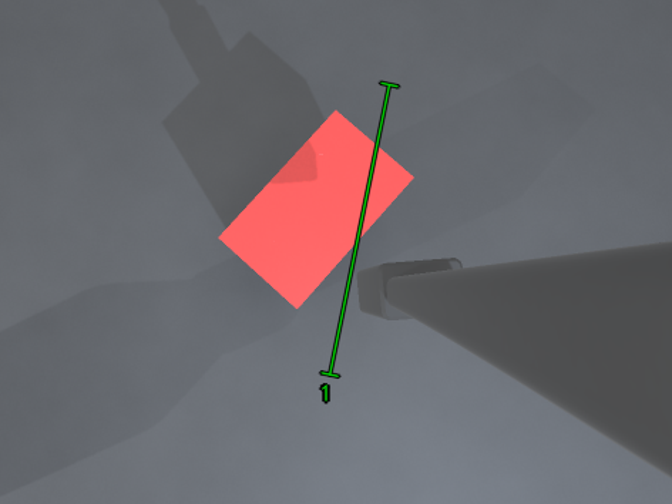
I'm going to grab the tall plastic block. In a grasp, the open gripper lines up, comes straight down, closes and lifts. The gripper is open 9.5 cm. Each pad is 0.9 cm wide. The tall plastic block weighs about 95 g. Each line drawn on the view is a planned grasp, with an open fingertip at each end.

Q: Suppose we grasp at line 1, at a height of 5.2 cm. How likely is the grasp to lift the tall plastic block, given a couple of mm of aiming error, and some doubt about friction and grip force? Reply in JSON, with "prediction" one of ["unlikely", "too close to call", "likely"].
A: {"prediction": "unlikely"}
